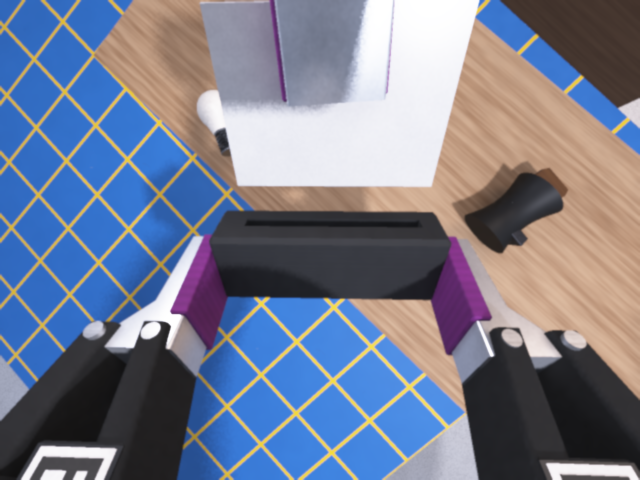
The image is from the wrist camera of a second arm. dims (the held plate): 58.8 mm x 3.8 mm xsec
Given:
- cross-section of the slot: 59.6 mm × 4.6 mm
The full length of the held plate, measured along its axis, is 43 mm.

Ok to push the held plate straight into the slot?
Yes. It's lined up and straight, so slide it straight in.
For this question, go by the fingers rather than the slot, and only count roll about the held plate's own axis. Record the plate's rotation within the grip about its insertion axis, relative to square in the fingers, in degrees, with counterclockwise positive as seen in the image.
-4°
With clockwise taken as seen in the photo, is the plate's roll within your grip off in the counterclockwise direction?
No
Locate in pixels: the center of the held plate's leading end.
(333, 183)
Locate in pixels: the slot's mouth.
(332, 222)
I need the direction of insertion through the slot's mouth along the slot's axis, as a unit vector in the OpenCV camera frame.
[0.01, 0.79, 0.61]
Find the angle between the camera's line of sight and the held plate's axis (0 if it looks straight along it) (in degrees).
64
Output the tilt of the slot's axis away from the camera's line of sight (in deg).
56
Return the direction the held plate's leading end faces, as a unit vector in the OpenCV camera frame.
[0.01, 0.79, 0.61]
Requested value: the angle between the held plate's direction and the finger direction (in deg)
3
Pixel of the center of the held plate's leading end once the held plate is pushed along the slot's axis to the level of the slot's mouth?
(332, 222)
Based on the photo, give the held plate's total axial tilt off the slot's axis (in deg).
0
